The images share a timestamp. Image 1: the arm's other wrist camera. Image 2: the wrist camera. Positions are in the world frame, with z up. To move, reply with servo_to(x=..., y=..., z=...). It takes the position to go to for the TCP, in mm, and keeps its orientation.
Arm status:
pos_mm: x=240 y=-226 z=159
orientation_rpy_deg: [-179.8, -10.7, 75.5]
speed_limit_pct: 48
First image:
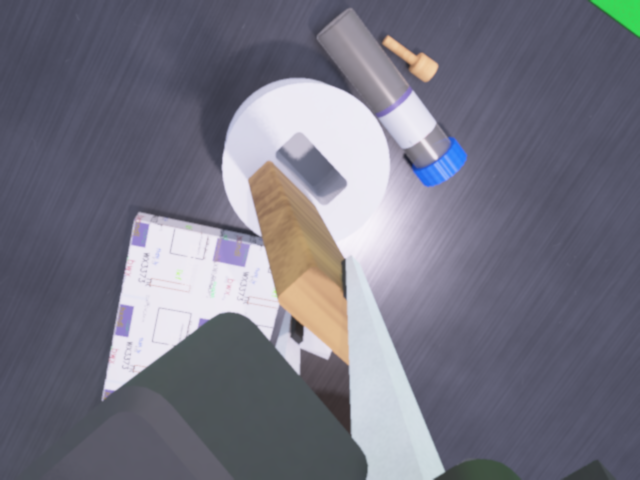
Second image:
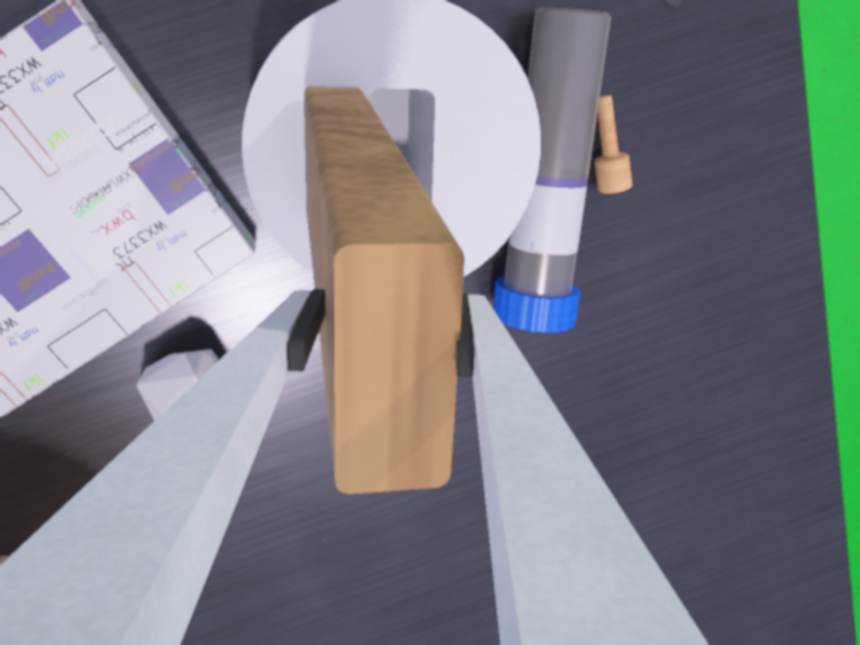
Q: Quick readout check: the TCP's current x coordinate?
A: 240 mm

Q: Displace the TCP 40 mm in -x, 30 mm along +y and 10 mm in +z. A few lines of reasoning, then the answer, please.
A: Now at x=240 y=-226 z=159
Move by x=-40 y=30 z=10
x: 240 - 40 = 200
y: -226 + 30 = -196
z: 159 + 10 = 169
=> servo_to(x=200, y=-196, z=169)

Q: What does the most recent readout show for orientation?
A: [-179.8, -10.7, 75.5]
